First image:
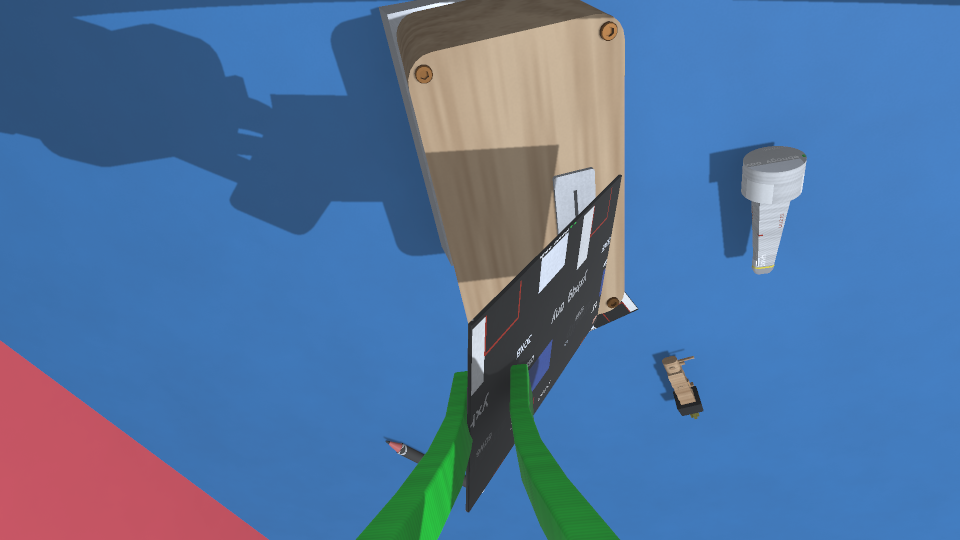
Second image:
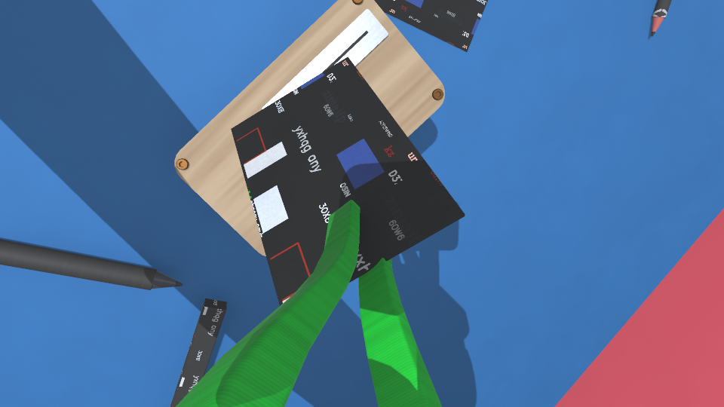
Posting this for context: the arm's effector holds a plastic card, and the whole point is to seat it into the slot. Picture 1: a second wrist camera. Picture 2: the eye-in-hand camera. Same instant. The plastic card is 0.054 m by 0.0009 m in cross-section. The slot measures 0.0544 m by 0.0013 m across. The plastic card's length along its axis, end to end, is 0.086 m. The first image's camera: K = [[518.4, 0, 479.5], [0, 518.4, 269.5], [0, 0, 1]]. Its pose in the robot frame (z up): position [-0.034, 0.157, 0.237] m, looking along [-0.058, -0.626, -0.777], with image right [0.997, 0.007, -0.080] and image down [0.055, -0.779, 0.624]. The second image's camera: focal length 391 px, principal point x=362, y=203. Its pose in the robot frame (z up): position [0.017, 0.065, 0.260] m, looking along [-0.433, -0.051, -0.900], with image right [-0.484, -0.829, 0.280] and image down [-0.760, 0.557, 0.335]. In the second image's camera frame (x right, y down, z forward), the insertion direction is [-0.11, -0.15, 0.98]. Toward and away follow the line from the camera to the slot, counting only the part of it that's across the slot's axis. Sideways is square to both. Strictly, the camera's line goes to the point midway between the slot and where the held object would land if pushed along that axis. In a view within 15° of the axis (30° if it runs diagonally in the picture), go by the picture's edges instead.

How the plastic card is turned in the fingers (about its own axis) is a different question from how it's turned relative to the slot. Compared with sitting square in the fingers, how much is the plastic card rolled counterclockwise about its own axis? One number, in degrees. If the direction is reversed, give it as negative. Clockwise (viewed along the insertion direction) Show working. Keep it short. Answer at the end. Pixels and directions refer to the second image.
Across its leading end, its midline runs from x=234, y=127 to x=345, y=59
Square in the fingers, that would run from x=244, y=136 to x=337, y=47
So it's rolled about 14° clockwise
Answer: -14
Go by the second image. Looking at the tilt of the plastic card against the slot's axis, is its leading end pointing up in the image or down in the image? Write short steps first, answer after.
Leading end at x=289, y=93
50 mm back along its center line: x=329, y=176
If it were straight, that would be at x=274, y=70
The difference has a component of 104.1 px down in the image
At about 3.5 px/mm, that's 104.1 / 3.5 = 29.7 mm
Its tail end leans asin(29.7 / 50) = 36° that way, so its leading end points up in the image
Answer: up
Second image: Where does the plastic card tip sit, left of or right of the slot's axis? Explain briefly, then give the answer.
Leading end at x=289, y=93, slot at x=325, y=71
Gap along the axis ≈ 31.8 mm
Pushed straight in, it lands at x=294, y=102
Its miss has a component of 31.5 px left
Scale that way ≈ 2.14 px/mm
Offset = 31.5 / 2.14 = 14.7 mm
Answer: left
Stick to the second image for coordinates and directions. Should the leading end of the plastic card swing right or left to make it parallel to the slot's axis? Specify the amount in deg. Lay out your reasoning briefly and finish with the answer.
Leading end at x=289, y=93
50 mm back along its center line: x=329, y=176
If it were straight, that would be at x=274, y=70
The difference has a component of 50.2 px right
At about 3.48 px/mm, that's 50.2 / 3.48 = 14.4 mm
Its tail end leans asin(14.4 / 50) = 17° that way, so its leading end points left
Answer: right, 17 degrees
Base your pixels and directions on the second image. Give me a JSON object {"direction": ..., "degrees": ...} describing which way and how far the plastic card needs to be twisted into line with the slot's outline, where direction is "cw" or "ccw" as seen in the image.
{"direction": "ccw", "degrees": 10}
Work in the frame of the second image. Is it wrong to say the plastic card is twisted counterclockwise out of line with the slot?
Yes
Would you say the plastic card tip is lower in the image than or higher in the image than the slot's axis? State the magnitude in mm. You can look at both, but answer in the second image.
lower, 14.3 mm
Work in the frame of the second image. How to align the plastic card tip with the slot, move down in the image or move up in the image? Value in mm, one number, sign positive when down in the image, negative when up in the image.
-14.3
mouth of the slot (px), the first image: x=579, y=249
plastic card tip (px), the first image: x=607, y=253
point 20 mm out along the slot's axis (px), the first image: x=597, y=279
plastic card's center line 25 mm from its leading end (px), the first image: x=578, y=289
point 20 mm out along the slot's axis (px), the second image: x=325, y=62
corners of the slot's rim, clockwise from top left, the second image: x=284, y=108, x=365, y=31, x=366, y=34, x=285, y=110
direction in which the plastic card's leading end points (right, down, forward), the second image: [-0.37, -0.70, 0.62]
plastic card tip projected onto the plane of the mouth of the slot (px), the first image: x=574, y=206
